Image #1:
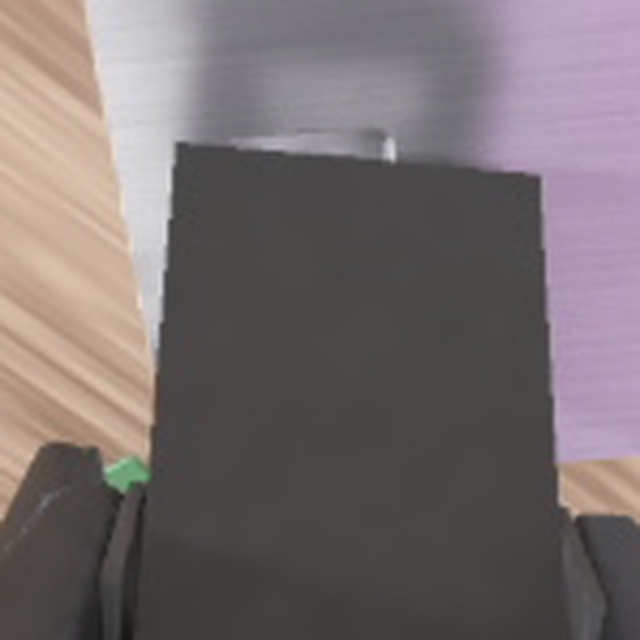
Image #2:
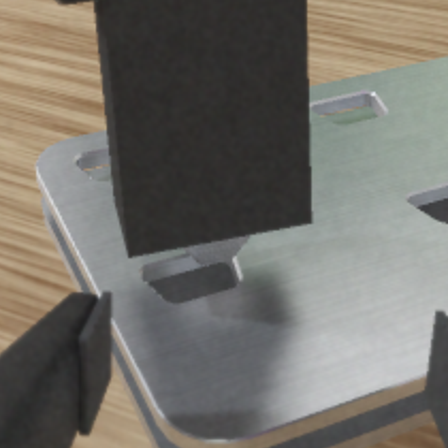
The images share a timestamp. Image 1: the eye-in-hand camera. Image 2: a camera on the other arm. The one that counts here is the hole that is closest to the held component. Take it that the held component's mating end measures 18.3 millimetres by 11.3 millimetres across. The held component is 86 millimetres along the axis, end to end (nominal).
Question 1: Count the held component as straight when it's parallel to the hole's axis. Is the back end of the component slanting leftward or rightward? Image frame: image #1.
It slants leftward.
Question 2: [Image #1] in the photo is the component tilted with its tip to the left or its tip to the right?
right
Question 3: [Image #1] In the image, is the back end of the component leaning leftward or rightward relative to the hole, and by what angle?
Leftward, 3°
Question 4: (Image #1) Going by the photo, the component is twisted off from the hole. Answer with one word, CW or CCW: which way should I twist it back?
CCW
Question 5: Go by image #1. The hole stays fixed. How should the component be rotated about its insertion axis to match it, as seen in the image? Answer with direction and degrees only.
counterclockwise 10 degrees
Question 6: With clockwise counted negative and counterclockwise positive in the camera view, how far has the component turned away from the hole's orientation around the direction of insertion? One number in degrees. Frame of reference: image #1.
-10°
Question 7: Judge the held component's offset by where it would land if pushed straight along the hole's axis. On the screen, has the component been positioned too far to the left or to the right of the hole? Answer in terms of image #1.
It has been positioned too far to the right.
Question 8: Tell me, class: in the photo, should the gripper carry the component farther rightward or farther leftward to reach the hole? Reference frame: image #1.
It should carry it farther leftward.
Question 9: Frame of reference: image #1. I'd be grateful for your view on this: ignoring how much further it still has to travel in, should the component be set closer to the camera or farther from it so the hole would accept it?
farther
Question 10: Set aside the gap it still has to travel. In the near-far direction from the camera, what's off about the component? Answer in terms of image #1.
It's too near the camera.
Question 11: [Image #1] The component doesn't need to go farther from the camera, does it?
Yes, it does.
